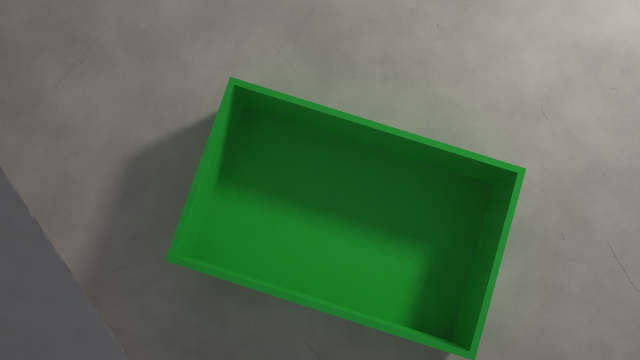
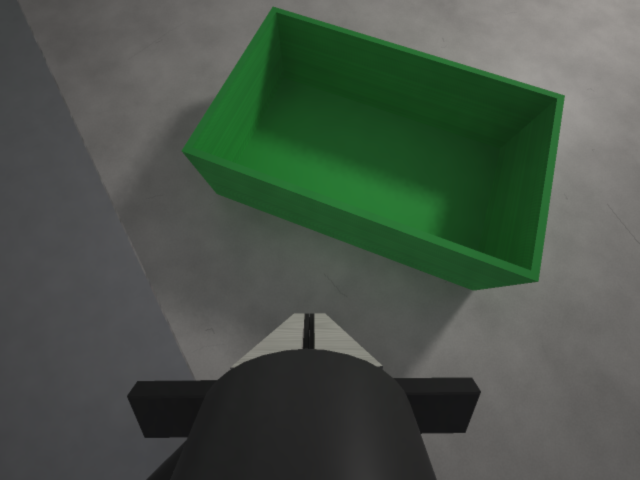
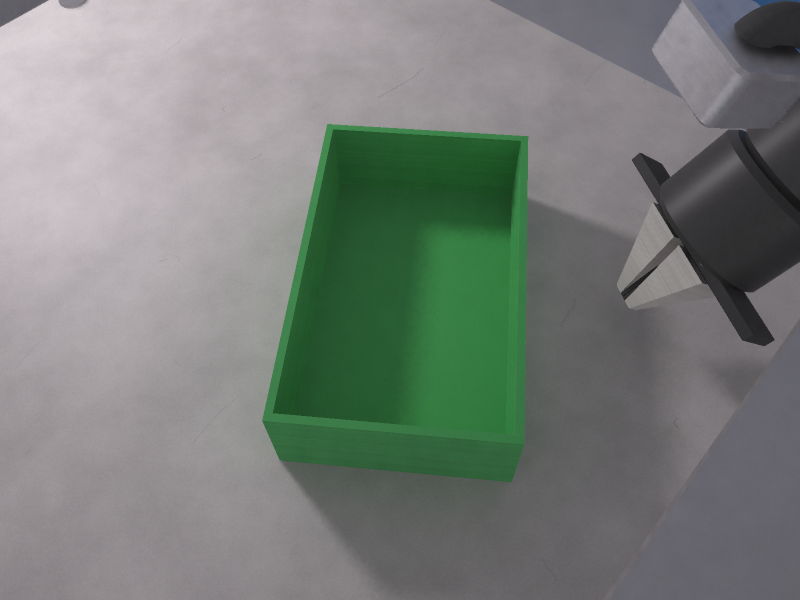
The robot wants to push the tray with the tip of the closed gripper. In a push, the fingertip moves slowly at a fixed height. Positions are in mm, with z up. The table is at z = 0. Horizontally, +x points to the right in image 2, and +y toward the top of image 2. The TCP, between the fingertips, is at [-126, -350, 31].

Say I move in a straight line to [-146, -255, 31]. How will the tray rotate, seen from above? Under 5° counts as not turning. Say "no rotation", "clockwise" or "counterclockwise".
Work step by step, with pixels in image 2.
The push goes from [309, 317] to [277, 153].
In image 2, it goes mostly up.
The center of mass is at [371, 156]. Projected to the push's height, it's at [376, 143].
The push's line passes left of the center of mass.
Pushing up, left of the center of mass, turns it clockwise.
Answer: clockwise
